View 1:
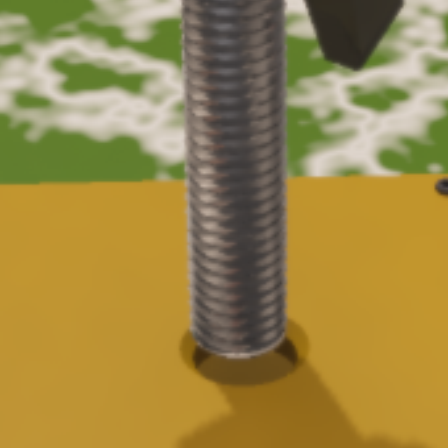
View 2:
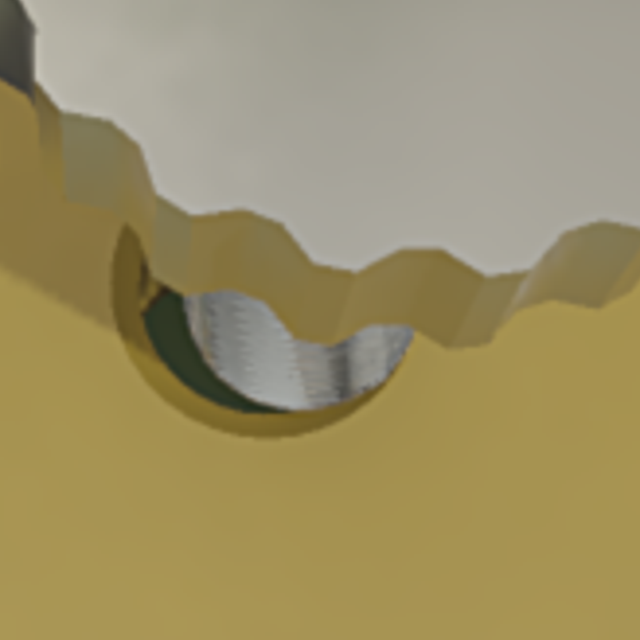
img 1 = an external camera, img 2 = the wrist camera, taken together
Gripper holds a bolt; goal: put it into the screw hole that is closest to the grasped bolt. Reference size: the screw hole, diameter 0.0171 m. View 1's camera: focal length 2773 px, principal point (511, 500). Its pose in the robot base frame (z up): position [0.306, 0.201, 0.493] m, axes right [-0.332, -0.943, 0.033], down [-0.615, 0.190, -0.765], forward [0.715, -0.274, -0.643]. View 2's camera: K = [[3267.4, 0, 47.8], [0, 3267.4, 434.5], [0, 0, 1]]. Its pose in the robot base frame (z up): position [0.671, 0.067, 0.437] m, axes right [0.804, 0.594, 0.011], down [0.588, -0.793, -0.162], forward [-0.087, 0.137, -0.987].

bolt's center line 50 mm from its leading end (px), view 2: (353, 94)
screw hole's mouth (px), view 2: (265, 285)
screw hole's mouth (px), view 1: (244, 346)
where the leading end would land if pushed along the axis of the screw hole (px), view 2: (297, 303)
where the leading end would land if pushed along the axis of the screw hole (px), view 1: (239, 338)
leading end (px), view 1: (238, 332)
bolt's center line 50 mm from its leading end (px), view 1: (234, 70)
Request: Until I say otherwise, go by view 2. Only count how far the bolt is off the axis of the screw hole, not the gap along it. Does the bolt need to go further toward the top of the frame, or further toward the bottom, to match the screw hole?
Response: Further toward the top
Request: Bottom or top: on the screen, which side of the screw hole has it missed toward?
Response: bottom
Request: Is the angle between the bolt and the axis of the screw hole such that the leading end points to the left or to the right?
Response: right
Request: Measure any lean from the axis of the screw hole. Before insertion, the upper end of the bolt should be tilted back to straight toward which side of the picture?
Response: Right
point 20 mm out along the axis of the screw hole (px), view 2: (290, 218)
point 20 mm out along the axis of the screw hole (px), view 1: (241, 245)
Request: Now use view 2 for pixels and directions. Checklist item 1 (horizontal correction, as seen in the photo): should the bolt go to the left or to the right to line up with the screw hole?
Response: Left
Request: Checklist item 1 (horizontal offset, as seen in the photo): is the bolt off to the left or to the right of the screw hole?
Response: Right
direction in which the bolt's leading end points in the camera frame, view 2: [0.02, 0.17, 0.98]
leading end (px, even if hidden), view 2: (299, 299)
